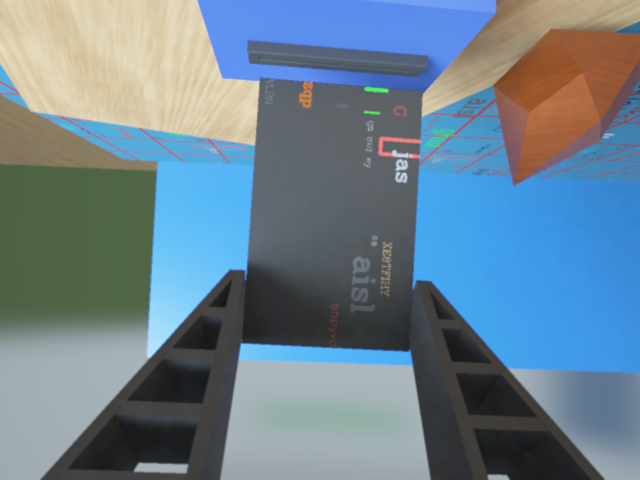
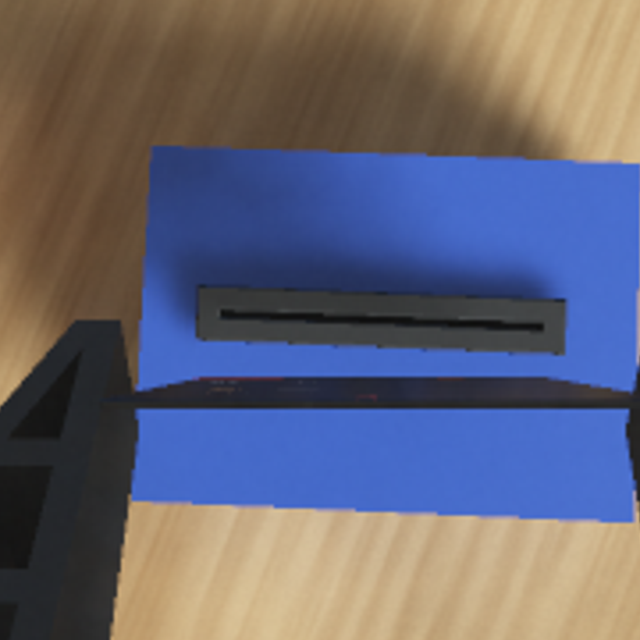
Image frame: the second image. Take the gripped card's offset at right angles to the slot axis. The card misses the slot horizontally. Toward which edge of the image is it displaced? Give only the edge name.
left
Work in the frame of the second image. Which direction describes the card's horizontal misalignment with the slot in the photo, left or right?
Left
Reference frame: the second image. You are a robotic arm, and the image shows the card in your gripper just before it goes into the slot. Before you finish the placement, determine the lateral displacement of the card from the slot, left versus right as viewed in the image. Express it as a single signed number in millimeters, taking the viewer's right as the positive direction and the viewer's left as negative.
-1.0 mm
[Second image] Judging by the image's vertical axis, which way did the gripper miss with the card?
Down
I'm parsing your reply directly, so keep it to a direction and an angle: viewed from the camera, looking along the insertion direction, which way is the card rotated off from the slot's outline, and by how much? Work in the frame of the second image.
counterclockwise 2°
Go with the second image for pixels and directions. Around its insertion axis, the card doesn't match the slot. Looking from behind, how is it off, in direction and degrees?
Counter-clockwise by 2°
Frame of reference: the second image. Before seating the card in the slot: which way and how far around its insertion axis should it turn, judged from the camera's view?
clockwise 2°
